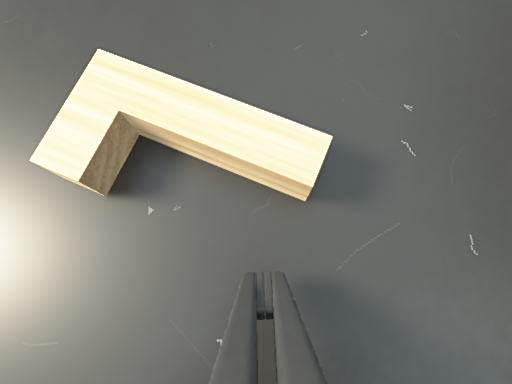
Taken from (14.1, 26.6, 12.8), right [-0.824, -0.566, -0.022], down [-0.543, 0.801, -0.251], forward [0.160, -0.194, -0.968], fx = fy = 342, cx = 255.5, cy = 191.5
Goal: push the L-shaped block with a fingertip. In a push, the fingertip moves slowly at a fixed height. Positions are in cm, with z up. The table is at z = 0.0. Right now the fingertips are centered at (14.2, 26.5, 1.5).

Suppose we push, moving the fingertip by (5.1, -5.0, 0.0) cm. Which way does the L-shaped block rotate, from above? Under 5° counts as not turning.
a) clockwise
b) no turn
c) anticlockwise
c
